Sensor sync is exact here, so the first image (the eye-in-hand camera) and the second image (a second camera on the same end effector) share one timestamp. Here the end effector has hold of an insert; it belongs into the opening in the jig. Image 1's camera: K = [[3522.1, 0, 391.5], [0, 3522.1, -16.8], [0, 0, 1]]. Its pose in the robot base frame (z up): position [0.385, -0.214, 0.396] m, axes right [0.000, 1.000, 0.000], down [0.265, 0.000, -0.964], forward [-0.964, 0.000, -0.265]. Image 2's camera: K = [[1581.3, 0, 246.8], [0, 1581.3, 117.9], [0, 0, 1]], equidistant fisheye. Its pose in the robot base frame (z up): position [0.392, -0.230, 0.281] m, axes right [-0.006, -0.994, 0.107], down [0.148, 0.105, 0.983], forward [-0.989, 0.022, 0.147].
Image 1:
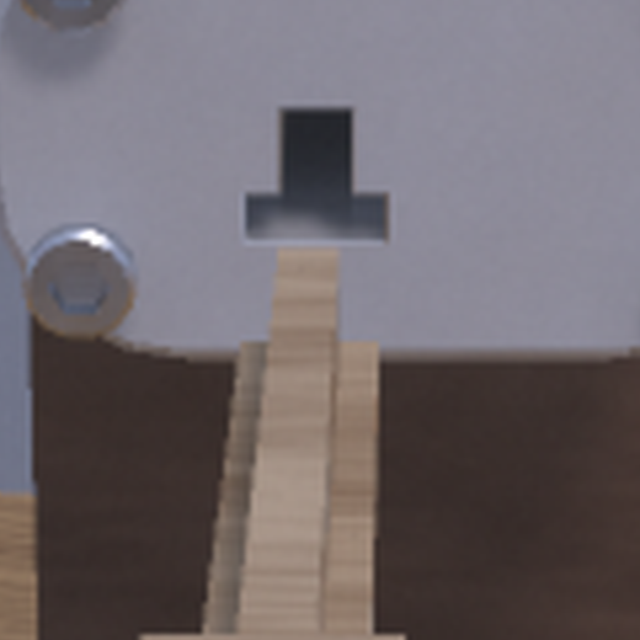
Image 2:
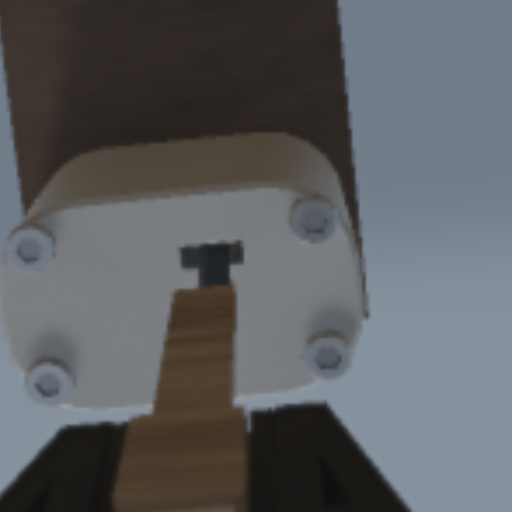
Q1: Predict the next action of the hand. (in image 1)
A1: It's lined up and straight, so push it straight in.
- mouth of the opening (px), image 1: (315, 176)
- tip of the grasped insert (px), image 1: (309, 312)
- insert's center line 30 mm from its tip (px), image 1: (290, 555)
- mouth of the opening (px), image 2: (214, 274)
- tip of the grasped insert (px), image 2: (207, 316)
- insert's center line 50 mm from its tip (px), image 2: (193, 471)
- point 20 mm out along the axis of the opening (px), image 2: (209, 315)
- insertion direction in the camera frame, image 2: [0.01, -0.15, 0.99]
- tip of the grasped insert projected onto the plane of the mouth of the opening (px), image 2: (212, 272)
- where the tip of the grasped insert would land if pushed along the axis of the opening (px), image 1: (317, 181)
